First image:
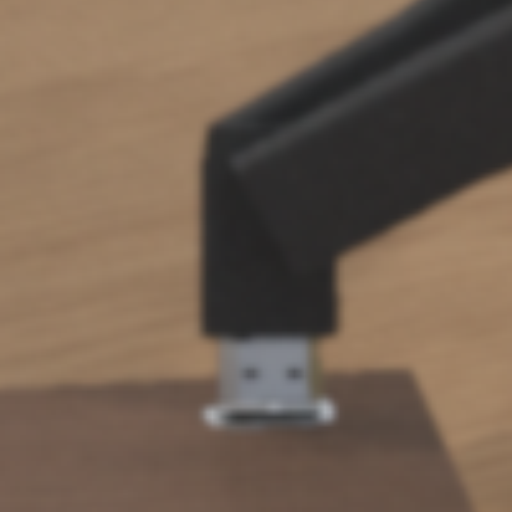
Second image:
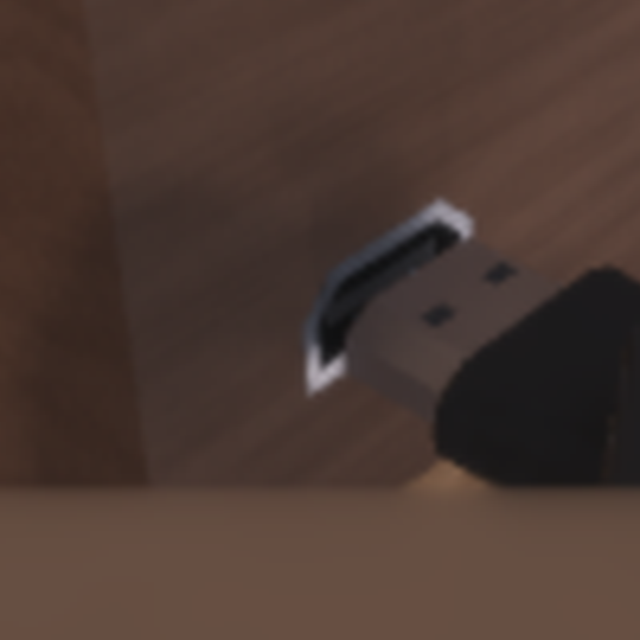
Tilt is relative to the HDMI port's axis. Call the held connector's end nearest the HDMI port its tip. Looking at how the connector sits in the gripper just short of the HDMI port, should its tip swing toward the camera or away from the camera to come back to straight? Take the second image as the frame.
Its tip should swing 6° away from the camera.
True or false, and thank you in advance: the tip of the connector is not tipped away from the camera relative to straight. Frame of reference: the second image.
True
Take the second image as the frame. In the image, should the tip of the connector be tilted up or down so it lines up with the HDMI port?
down
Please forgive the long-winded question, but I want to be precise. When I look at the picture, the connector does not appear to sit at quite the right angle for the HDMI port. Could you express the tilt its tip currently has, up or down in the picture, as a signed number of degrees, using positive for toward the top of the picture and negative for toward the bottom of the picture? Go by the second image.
+11°
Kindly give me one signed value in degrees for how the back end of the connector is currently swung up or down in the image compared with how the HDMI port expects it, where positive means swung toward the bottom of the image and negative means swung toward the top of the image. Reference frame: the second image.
+11°
